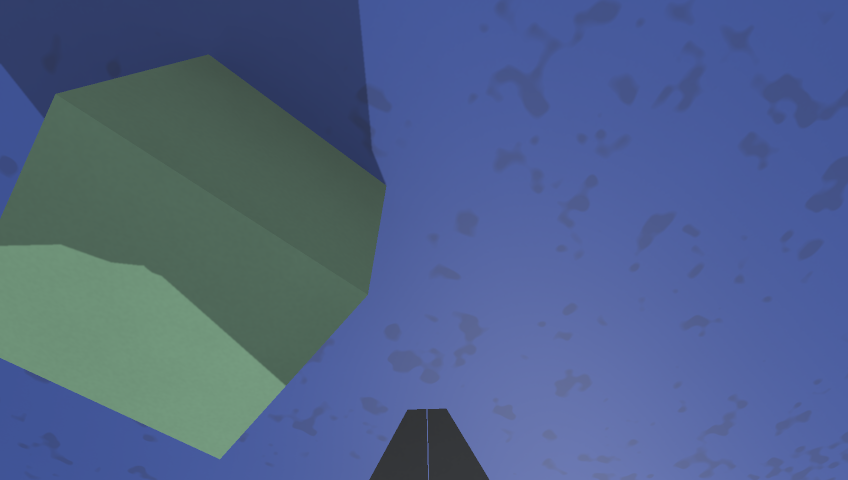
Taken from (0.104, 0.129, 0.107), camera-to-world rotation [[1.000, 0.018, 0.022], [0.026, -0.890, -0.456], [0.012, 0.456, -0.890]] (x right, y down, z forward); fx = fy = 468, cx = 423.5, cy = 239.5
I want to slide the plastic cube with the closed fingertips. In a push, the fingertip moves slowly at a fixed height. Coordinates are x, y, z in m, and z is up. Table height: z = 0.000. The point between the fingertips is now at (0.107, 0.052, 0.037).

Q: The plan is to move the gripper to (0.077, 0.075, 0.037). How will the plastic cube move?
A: It slides along with almost no turn.

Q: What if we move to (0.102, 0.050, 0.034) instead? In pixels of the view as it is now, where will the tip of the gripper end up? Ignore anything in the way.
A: (402, 411)
